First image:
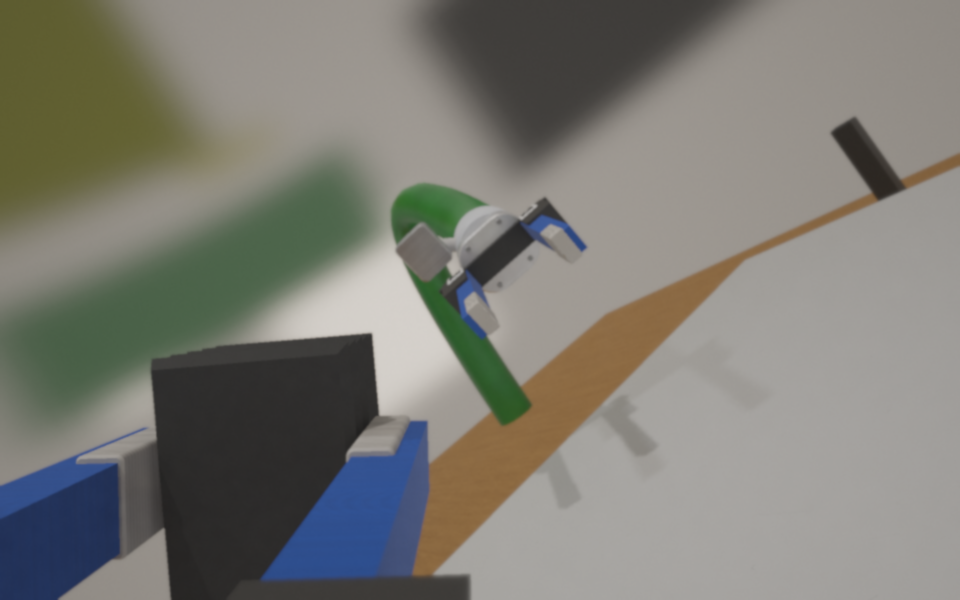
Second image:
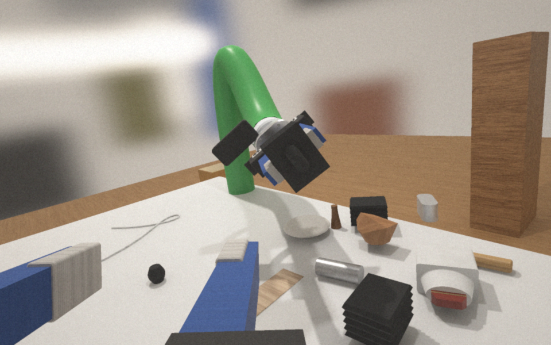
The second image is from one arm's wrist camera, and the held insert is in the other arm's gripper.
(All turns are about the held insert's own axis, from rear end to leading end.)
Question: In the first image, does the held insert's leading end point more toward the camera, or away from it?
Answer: away

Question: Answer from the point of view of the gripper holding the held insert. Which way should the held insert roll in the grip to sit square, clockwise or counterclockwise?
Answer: clockwise

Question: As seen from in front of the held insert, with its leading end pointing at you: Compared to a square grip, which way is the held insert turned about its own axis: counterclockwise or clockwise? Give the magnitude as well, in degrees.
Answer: clockwise, 3.6°

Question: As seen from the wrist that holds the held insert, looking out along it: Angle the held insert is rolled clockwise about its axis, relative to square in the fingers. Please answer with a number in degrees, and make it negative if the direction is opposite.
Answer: -3.6

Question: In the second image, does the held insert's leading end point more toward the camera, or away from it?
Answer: toward

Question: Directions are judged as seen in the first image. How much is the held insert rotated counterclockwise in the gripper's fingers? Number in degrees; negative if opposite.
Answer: 3.6
